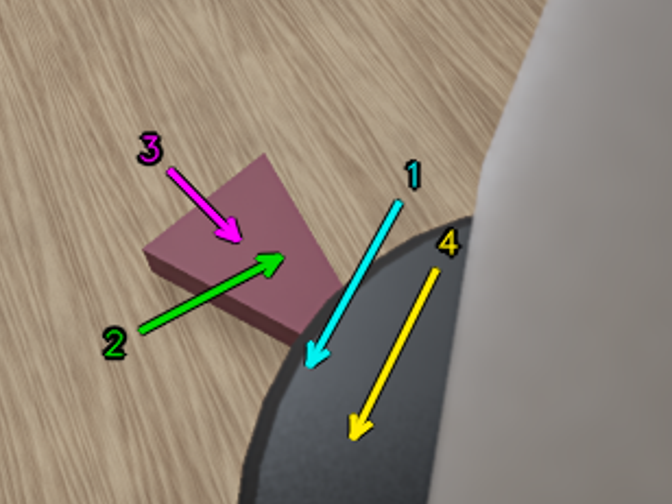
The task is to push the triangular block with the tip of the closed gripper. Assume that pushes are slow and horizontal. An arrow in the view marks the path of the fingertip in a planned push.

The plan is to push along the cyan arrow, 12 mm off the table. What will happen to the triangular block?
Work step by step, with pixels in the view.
The push goes from (398, 203) to (310, 364).
In the view, it goes mostly down.
The center of mass is at (265, 268).
The push's line passes right of the center of mass.
Pushing down, right of the center of mass, turns it clockwise.
Answer: It slides, and turns clockwise by about 30° (seen from above).
